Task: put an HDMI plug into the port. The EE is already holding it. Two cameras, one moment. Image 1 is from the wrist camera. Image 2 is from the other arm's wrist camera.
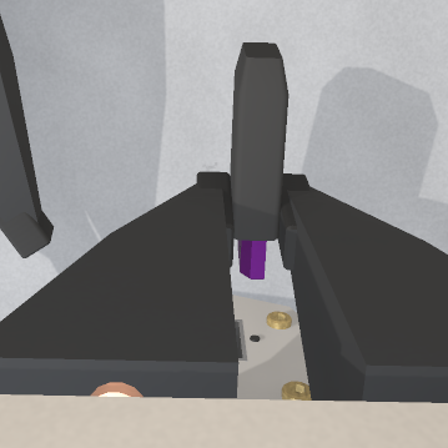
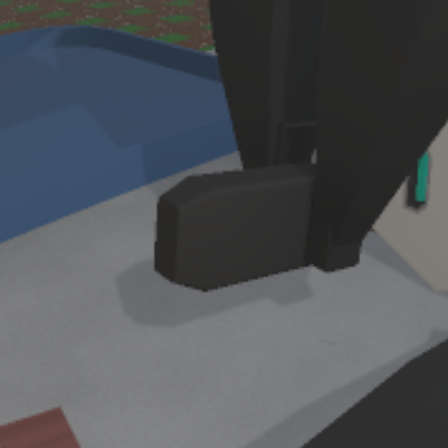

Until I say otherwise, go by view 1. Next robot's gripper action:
Tilt the HDMI plug's rear end 9.7° away from the camera, pivoting on its tip. Move the HDMI plug 4 mm left and 4 mm towards the camera. Then push it straight in.
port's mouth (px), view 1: (228, 338)
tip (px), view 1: (249, 260)
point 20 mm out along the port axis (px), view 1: (232, 240)
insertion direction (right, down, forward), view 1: [-0.04, 0.99, 0.14]
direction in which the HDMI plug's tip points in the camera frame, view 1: [-0.03, 0.95, 0.31]
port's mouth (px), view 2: (417, 176)
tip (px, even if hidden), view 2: (351, 206)
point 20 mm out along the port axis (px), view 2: (346, 203)
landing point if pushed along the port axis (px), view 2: (402, 186)
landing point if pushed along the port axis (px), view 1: (246, 330)
